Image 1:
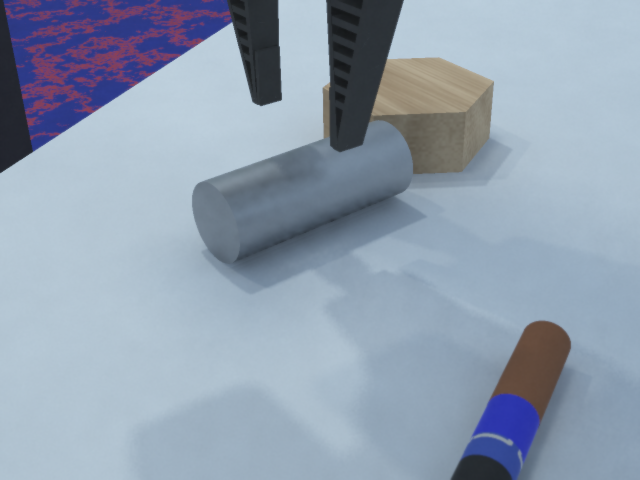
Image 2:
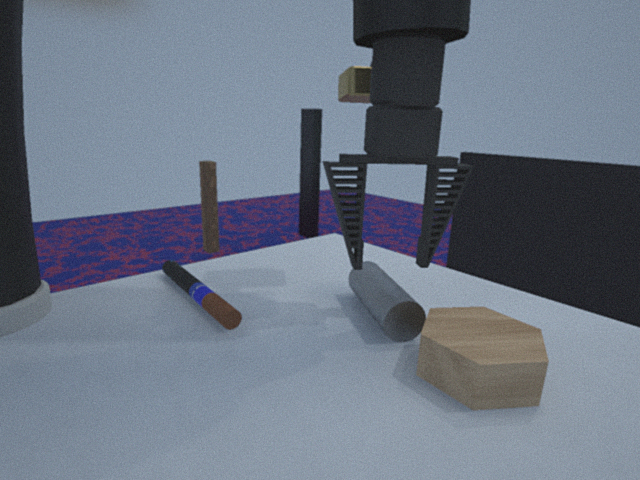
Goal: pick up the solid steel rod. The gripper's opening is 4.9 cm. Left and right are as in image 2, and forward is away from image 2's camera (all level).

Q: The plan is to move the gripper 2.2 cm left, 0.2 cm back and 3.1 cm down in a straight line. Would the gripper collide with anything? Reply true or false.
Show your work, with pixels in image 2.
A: Path of the gripper's tip: [389, 266] to [360, 302]
Height above the table: 4.5 cm to 1.3 cm
After 2.4 cm, a finger hits the solid steel rod at [402, 289].
Answer: true
